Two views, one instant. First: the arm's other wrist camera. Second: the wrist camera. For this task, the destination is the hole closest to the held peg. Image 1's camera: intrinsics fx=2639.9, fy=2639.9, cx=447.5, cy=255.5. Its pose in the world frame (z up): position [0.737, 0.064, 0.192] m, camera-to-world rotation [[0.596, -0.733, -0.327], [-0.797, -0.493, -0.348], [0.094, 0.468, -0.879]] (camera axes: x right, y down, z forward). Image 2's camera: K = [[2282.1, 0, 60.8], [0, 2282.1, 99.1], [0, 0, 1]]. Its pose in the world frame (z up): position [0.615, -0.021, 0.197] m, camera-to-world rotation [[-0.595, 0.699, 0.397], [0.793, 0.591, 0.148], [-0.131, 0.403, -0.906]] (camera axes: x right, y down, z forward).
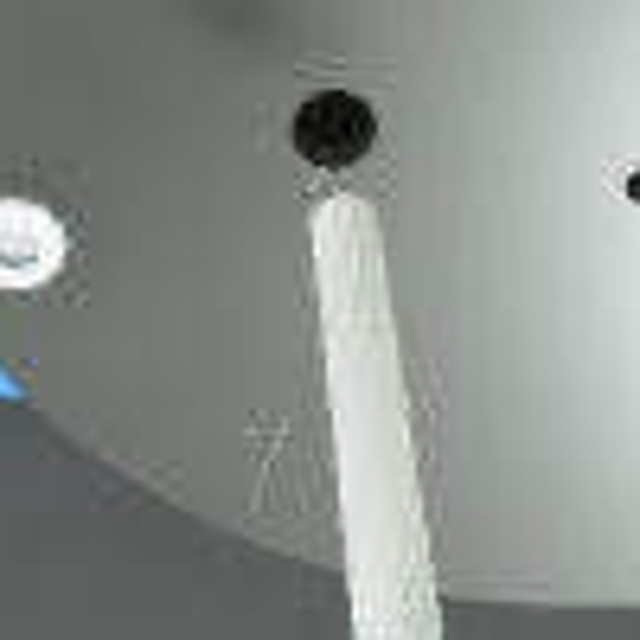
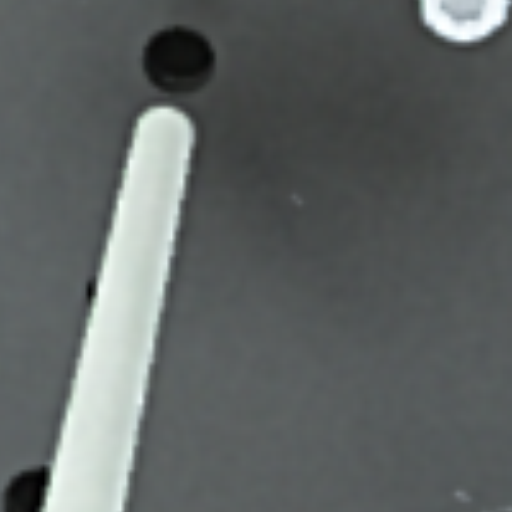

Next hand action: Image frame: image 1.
It's lined up and straight, so slide it straight in.
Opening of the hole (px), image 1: [334, 129]
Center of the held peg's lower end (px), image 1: [344, 224]
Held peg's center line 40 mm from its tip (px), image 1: [391, 585]
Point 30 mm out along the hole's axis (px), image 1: [362, 348]
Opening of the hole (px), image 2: [178, 61]
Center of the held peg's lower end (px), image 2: [164, 133]
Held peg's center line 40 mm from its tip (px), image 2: [102, 419]
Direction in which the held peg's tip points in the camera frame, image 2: [0.13, -0.41, 0.90]
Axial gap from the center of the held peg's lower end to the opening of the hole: 14 mm
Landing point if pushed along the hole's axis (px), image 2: [180, 60]
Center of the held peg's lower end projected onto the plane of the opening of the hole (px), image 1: [332, 130]
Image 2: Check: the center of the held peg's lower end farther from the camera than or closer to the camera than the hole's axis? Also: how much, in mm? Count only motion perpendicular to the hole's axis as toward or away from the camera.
0 mm
